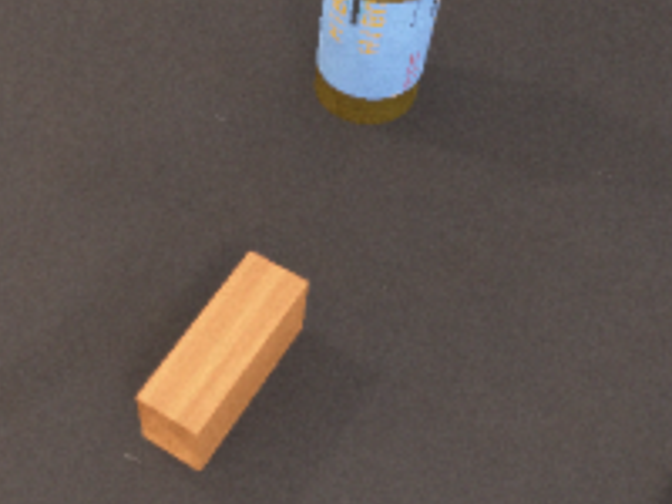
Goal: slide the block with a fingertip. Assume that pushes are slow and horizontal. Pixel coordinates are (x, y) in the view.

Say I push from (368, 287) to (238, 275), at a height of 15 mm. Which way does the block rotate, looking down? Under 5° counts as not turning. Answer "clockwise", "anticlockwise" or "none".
anticlockwise
